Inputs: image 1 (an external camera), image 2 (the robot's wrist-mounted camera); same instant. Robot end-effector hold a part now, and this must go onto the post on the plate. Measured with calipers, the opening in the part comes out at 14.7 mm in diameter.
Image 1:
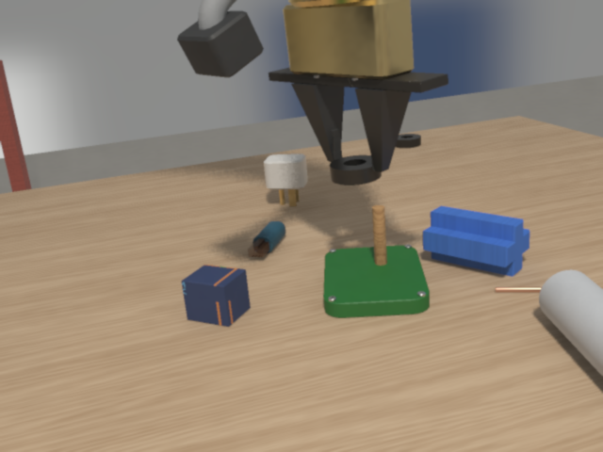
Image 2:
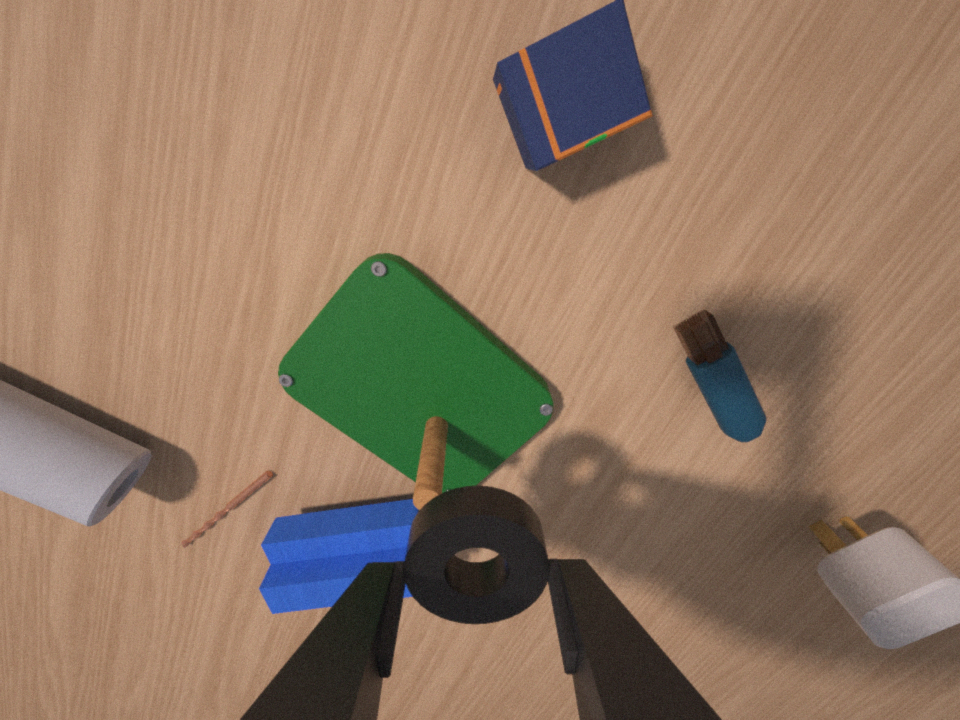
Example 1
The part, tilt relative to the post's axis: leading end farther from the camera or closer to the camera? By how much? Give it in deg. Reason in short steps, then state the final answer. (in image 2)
Leading end at (476, 539)
10 mm back along its center line: (476, 573)
If it were straight, that would be at (476, 574)
The difference has a component of 1.4 px closer to the camera
At about 3.17 px/mm, that's 1.4 / 3.17 = 0.4 mm
Its back end leans asin(0.4 / 10) = 2° that way, so its leading end points farther from the camera
Answer: 2 deg farther
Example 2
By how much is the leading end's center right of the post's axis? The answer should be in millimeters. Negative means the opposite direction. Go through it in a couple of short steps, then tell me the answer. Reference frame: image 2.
Leading end at (476, 539), post at (426, 500)
Gap along the axis ≈ 18.8 mm
Pushed straight on, it lands at (475, 487)
Its miss has a component of 48.0 px right
Scale that way ≈ 3.51 px/mm
Offset = 48.0 / 3.51 = 13.7 mm
Answer: 13.7
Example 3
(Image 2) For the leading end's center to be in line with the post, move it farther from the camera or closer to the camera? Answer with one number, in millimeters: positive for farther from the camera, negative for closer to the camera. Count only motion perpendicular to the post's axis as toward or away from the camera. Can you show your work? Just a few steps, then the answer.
Image 2: leading end at (476, 539), post at (426, 500)
Image 1: leading end at (356, 177), post at (378, 207)
Let g be the gap along the axis, d the offset away from image 2's camera, and s the offset to the right in image 2
s ≈ 13.7 mm
In image 2 it looks 7.7 mm out along the axis: 0.67 g + 0.74 d - 0.06 s = 7.7
In image 1 it looks 19.9 mm out along the axis: 0.95 g + 0.21 d + 0.24 s = 19.9
Solving: g = 18.7 mm, d = -5.4 mm
Answer: 5.4
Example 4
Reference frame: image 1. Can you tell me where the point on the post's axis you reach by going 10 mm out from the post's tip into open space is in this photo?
(377, 192)
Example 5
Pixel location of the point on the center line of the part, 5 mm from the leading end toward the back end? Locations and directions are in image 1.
(355, 169)
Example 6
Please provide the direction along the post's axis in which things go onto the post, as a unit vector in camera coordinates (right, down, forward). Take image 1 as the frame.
[0.08, 0.94, 0.33]
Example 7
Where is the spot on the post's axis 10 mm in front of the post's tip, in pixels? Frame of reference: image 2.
(423, 527)
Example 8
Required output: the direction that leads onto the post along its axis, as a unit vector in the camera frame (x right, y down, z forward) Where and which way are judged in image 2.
[-0.02, -0.42, 0.91]
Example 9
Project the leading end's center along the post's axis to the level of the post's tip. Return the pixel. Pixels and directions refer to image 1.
(357, 204)
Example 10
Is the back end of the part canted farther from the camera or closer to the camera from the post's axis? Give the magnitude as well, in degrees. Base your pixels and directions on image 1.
2 deg closer
